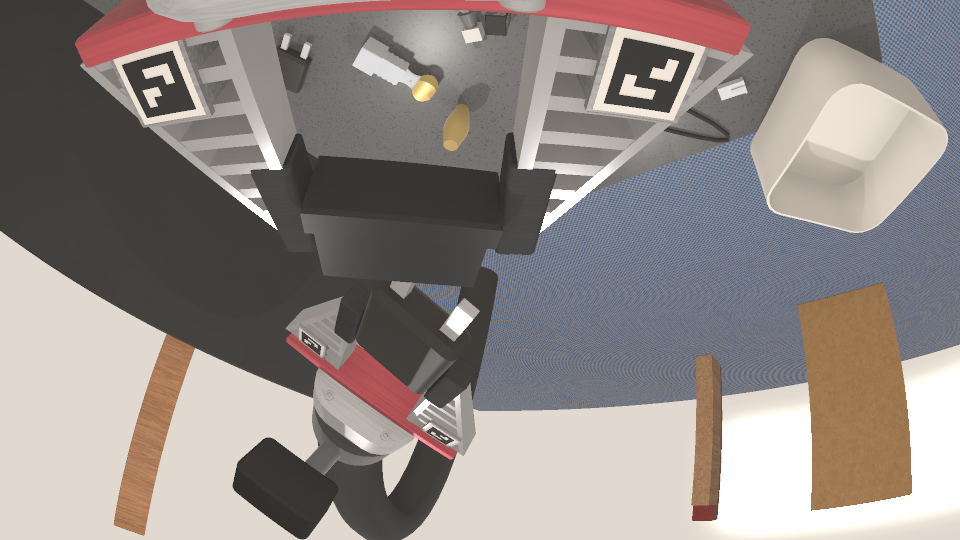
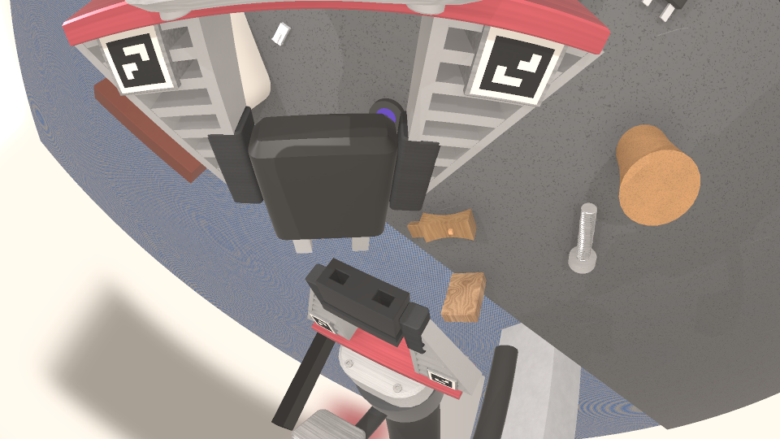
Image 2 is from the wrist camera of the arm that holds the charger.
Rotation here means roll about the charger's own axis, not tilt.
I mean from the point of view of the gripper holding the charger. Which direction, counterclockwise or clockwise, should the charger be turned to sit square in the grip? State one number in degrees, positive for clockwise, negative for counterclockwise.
6

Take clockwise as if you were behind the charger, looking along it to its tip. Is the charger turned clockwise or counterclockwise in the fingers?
Counterclockwise

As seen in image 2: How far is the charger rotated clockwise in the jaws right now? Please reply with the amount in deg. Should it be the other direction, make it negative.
-6
